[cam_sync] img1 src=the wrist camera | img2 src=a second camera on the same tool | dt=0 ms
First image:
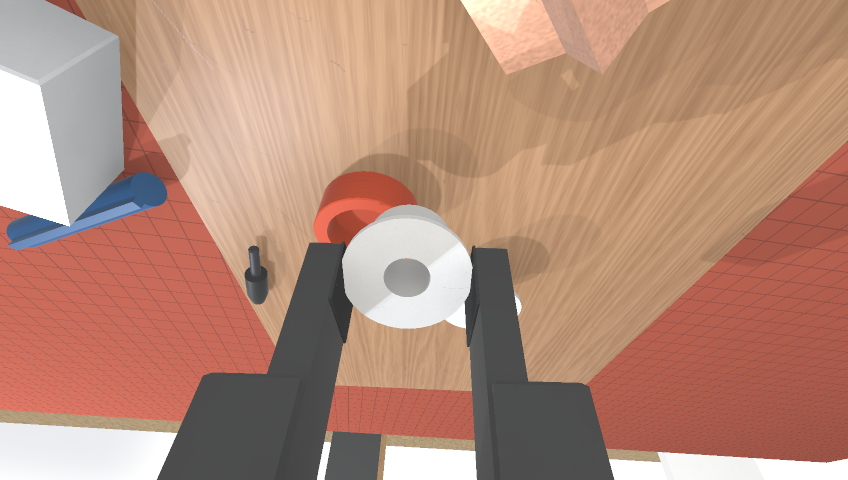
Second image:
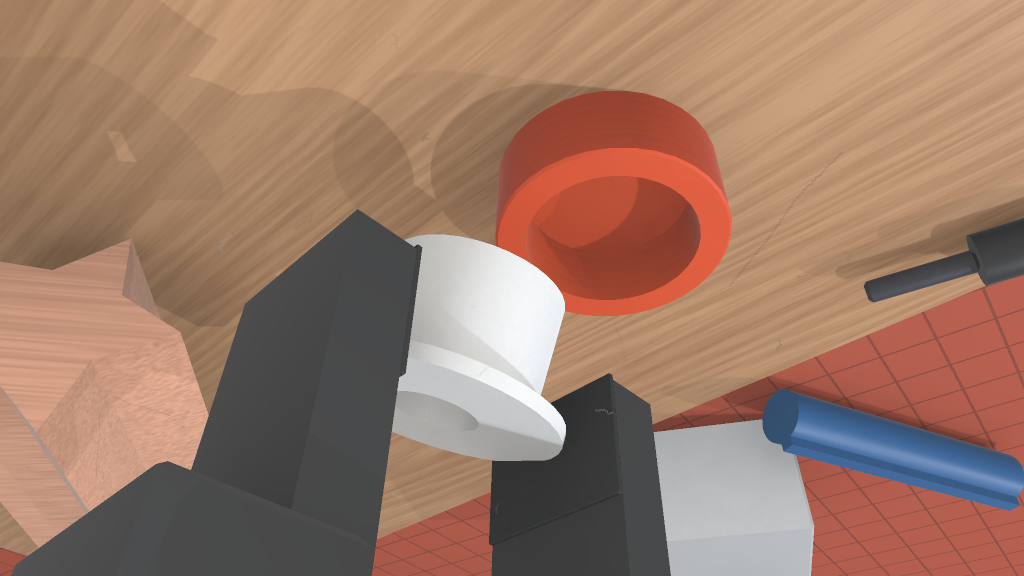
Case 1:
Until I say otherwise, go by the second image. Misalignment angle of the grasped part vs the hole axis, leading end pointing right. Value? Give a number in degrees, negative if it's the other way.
15.7
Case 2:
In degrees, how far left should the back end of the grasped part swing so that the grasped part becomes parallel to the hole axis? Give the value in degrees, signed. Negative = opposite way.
-15.7
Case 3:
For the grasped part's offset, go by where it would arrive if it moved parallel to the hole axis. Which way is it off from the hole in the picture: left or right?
Left
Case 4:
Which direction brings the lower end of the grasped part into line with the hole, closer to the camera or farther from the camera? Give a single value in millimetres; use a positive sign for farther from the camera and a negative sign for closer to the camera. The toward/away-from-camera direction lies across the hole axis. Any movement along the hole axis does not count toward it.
4.4
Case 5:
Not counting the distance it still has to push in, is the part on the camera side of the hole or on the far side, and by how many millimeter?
On the camera side, 4.4 mm.
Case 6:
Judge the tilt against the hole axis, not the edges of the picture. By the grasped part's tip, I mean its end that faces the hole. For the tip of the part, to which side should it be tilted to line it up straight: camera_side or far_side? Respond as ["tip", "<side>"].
["tip", "far_side"]
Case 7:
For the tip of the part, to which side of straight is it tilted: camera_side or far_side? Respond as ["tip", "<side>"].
["tip", "camera_side"]
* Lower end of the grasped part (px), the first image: [410, 243]
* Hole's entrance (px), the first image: [365, 236]
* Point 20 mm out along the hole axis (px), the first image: [356, 284]
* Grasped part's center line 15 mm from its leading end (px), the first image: [407, 270]
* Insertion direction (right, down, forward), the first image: [0.02, -0.75, 0.67]
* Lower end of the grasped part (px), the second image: [477, 286]
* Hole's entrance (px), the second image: [612, 243]
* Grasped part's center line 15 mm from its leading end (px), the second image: [442, 385]
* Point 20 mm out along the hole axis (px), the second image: [622, 348]
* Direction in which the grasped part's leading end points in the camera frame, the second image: [0.28, -0.85, 0.45]
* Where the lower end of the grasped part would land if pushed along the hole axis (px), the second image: [481, 225]
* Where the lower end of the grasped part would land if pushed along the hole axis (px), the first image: [412, 214]
